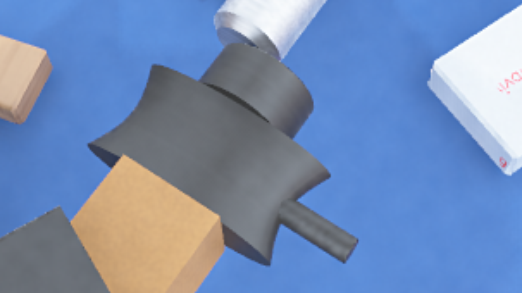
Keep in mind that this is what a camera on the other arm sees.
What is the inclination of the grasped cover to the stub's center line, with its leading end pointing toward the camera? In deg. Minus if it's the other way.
0

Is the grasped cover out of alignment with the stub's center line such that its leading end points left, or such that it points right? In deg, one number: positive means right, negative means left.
0

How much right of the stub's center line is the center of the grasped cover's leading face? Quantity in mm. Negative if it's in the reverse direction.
6.4

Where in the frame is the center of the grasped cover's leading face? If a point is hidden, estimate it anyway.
[268, 78]

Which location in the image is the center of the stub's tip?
[240, 47]

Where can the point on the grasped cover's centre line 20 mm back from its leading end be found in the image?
[192, 181]

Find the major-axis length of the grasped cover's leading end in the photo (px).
109 px

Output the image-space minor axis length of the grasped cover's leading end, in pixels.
41 px

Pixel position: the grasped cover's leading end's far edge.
[256, 93]

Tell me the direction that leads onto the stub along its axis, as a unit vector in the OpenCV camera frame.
[0.56, -0.74, 0.37]

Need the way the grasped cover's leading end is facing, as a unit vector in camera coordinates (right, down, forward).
[0.56, -0.74, 0.37]

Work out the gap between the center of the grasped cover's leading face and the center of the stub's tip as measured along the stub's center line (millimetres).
2.1 mm

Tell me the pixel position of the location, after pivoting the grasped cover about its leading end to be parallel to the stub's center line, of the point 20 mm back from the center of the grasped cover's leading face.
[192, 181]

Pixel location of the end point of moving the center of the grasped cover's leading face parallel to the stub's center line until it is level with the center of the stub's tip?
[276, 68]
